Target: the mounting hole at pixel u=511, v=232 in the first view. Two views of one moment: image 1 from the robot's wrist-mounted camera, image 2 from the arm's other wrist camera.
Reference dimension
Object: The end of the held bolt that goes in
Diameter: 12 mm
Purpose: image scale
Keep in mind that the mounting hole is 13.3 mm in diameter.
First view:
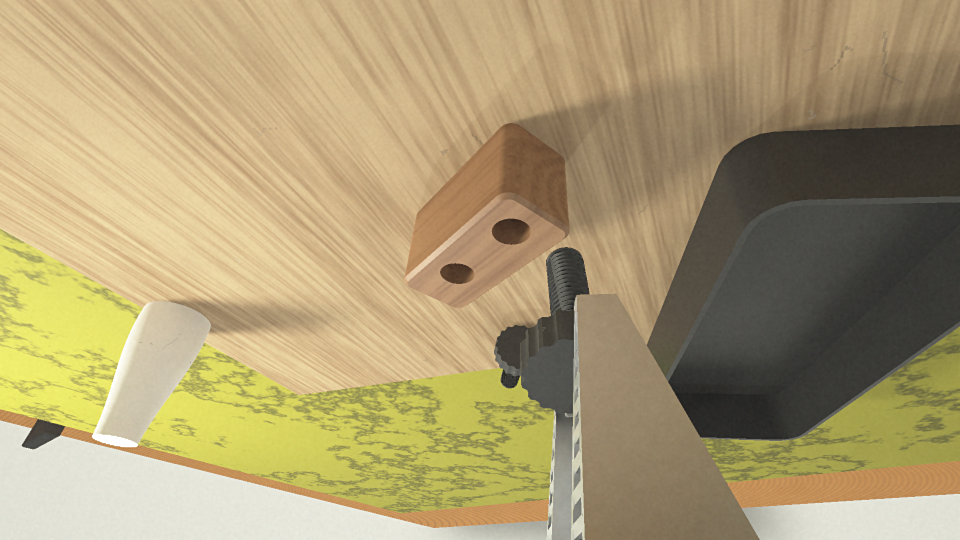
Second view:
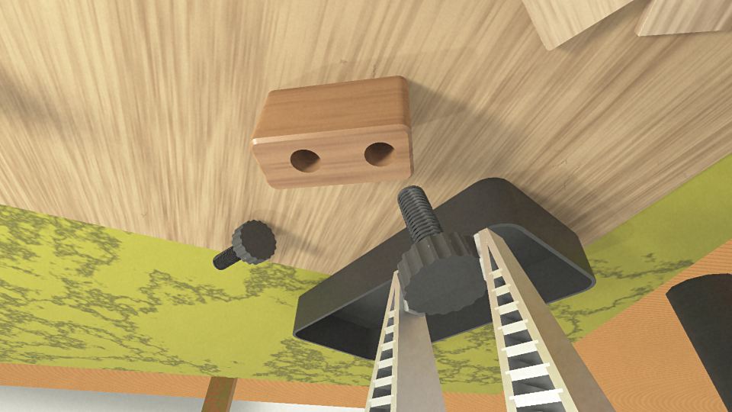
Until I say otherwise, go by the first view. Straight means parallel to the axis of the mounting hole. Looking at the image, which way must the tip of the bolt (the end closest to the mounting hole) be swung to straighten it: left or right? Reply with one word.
right
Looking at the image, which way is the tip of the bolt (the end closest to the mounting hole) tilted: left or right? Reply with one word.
left
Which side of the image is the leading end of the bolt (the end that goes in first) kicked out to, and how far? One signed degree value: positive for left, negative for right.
2°
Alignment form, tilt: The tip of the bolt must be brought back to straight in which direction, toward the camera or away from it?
The tip must be brought back 16° toward the camera.
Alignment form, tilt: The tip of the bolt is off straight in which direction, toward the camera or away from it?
The tip is off straight by 16° away from the camera.
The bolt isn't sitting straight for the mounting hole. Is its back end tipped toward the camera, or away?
Toward
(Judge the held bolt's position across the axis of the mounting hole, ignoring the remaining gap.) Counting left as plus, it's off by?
-17 mm
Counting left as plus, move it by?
17 mm
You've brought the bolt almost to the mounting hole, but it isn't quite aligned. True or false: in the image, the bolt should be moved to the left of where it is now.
True
